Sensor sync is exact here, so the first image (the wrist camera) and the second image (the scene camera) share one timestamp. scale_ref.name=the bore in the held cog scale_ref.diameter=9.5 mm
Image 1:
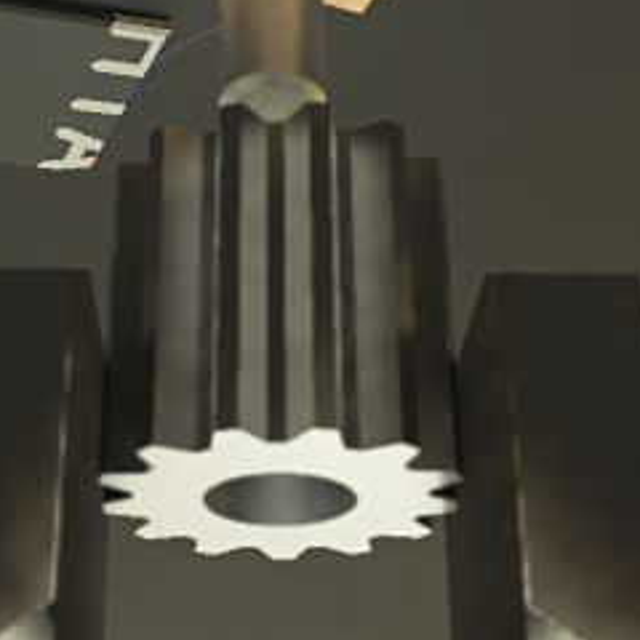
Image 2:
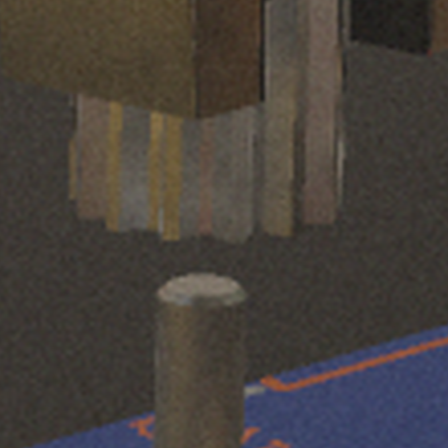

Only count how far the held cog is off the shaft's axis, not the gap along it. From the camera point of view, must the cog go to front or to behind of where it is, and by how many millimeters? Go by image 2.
To behind, 0.6 mm
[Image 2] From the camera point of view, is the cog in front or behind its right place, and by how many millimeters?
In front, 0.6 mm
